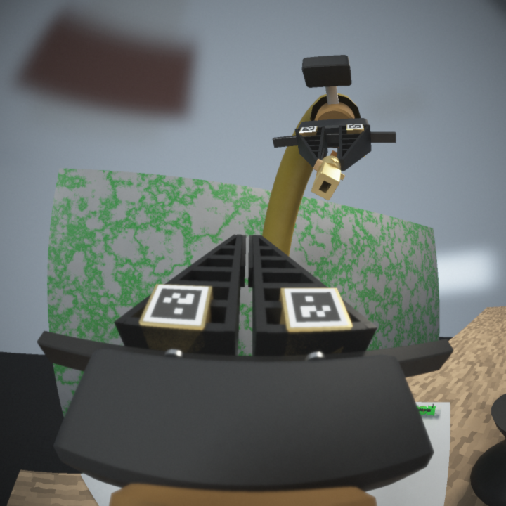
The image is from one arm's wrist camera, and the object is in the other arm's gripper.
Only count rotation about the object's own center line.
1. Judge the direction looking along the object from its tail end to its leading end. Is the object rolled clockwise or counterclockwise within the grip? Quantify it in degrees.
counterclockwise, 32 degrees
